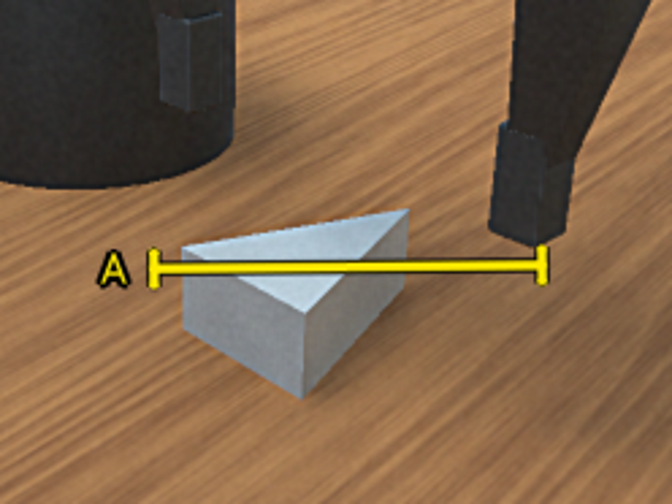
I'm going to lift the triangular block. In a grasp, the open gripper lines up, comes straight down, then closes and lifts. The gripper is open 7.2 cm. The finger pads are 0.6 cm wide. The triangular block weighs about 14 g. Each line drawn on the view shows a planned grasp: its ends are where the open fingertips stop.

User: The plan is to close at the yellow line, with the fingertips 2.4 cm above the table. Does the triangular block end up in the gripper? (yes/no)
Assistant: no
